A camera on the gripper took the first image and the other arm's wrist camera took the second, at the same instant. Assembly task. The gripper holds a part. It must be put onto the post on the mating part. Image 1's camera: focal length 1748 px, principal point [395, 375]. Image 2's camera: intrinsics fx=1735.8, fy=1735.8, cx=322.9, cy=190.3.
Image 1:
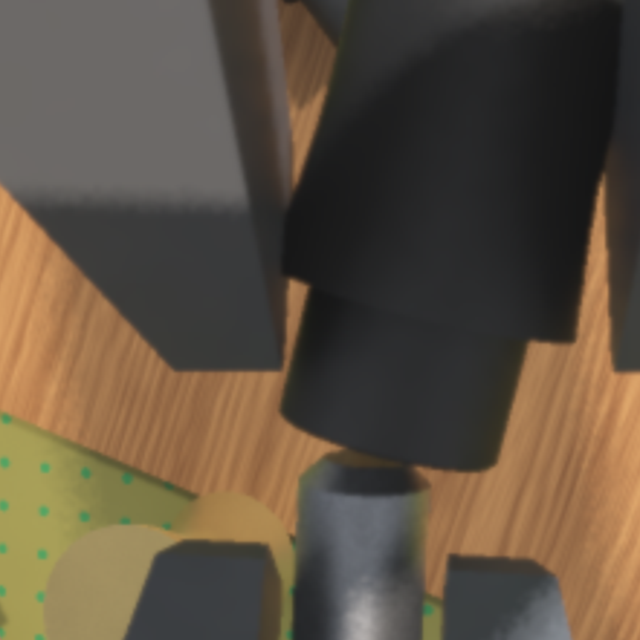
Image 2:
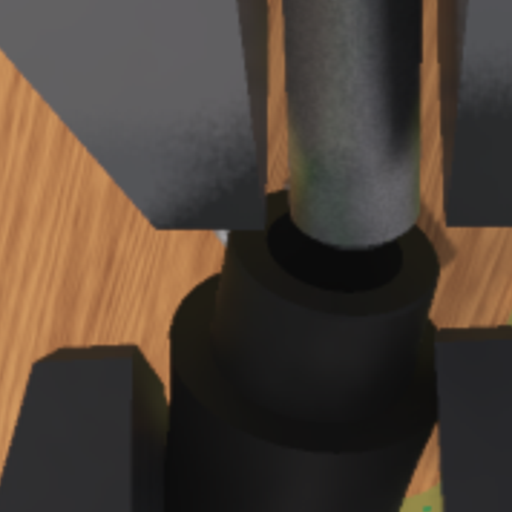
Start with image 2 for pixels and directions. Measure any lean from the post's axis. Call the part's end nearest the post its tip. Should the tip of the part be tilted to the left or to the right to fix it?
The tip should be tilted to the left.
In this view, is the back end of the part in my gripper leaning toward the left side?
Yes
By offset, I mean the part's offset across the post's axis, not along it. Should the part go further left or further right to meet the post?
right
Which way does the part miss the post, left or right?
left
